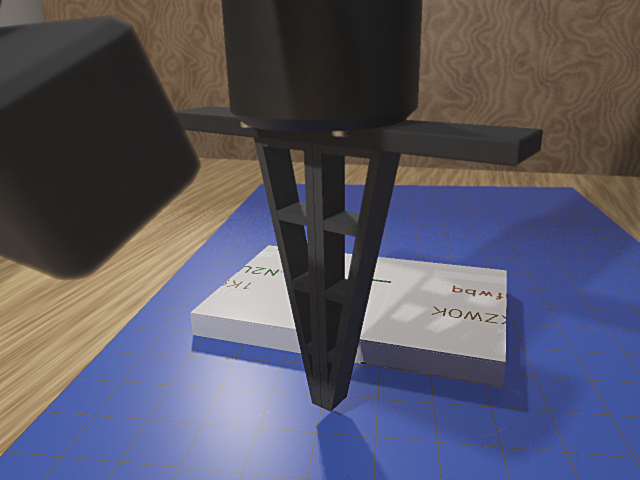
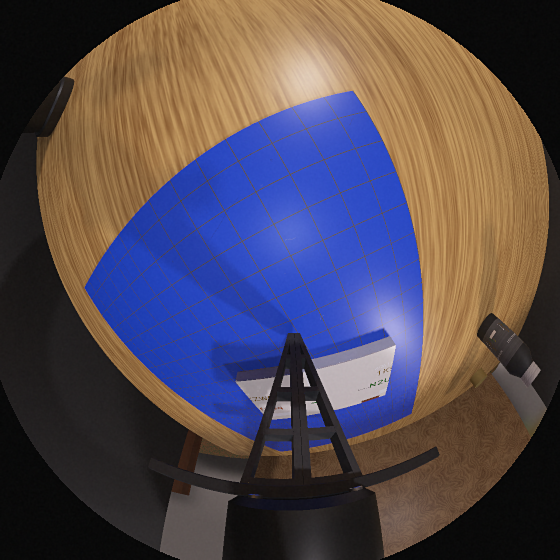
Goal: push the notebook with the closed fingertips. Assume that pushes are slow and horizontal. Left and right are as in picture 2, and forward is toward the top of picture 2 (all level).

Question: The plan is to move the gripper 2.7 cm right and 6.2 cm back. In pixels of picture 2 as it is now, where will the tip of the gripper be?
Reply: (318, 383)

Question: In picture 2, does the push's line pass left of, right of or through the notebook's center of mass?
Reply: Through it

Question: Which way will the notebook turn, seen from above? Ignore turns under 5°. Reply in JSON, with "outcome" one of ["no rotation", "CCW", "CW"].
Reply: {"outcome": "no rotation"}
